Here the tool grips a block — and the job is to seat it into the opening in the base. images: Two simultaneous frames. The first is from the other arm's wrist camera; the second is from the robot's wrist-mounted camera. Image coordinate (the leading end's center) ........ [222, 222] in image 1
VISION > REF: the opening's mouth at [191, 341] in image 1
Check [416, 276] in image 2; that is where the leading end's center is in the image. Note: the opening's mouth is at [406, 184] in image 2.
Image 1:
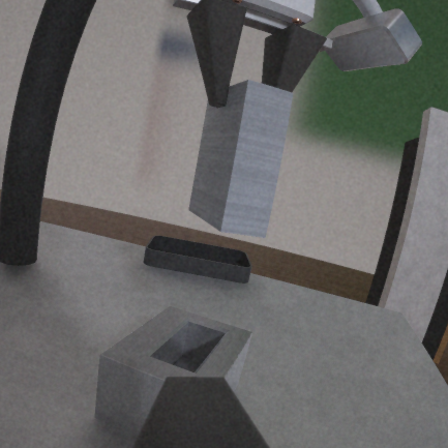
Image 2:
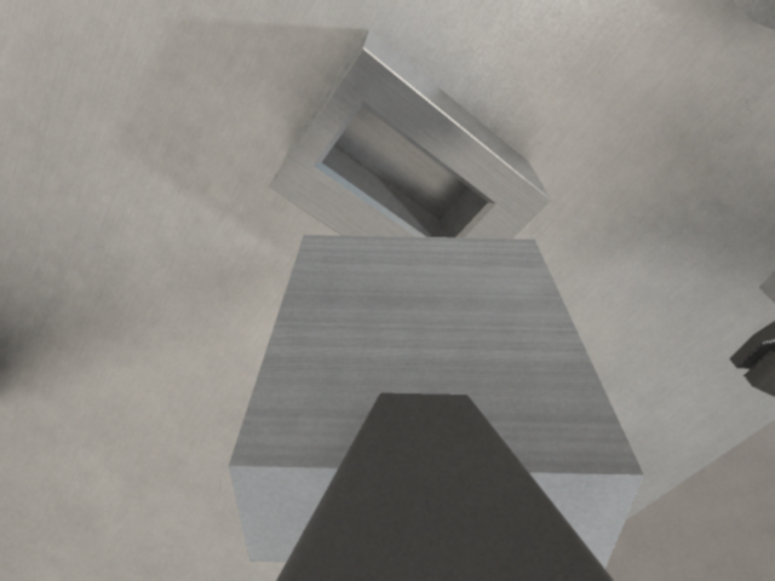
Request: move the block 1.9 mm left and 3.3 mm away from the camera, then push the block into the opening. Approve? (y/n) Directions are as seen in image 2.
No. Twist the block 36 deg clockwise, as seen from its tail end. Then make that move, and guide it straight in.
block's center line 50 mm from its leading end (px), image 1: [240, 129]
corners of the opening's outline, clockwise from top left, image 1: [149, 353], [189, 318], [226, 330], [194, 370]
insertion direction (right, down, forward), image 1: [-0.16, 0.94, 0.29]
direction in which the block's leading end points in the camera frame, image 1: [-0.16, 0.94, 0.29]
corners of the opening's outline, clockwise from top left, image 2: [361, 106], [489, 204], [444, 251], [320, 164]
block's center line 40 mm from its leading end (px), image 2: [423, 382]
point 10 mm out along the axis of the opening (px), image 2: [406, 195]
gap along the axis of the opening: 72.1 mm
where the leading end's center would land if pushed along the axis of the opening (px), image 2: [411, 176]
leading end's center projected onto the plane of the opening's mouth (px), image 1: [197, 342]
